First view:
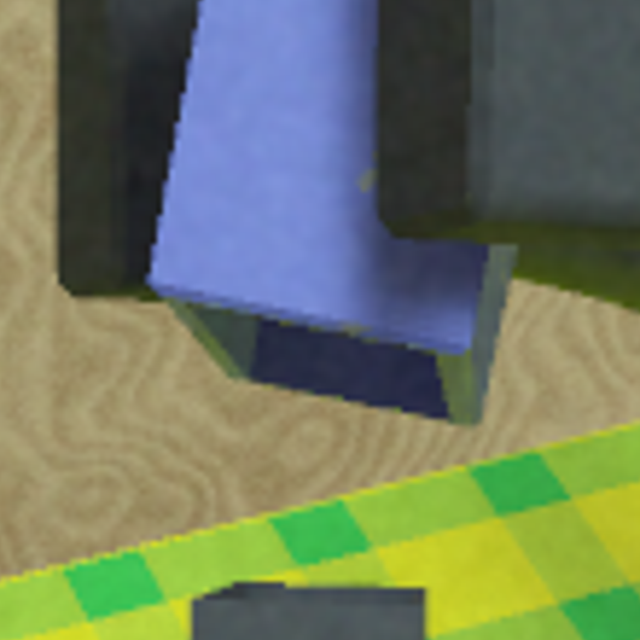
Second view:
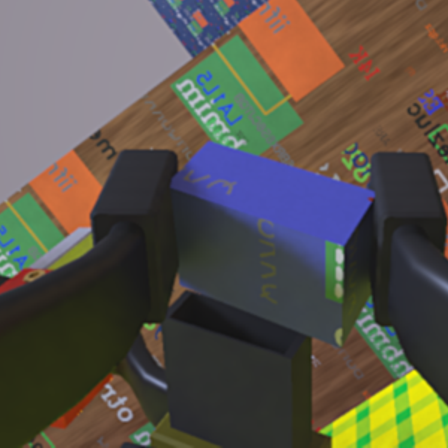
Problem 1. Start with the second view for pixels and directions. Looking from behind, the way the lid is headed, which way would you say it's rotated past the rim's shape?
Clockwise.
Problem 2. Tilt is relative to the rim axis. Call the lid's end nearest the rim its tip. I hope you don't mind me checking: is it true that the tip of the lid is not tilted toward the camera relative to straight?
Yes
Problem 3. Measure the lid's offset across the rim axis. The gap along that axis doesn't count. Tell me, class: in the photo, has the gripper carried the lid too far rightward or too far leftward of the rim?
It has carried it too far rightward.
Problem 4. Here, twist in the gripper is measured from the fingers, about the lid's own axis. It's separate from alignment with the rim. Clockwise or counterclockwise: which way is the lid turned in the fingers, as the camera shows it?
clockwise
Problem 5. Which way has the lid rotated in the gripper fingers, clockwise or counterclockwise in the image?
Clockwise
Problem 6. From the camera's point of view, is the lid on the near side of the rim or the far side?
The near side.
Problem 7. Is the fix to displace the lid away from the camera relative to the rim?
Yes
